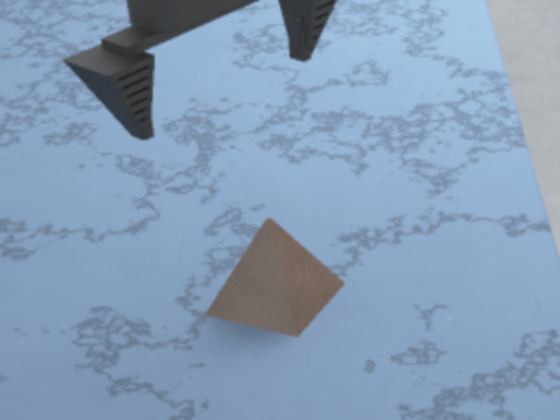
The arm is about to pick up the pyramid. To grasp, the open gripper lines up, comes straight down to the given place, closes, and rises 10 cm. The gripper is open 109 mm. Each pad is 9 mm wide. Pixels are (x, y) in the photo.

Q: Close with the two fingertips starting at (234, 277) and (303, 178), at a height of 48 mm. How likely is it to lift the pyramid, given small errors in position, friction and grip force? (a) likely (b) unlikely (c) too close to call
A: c
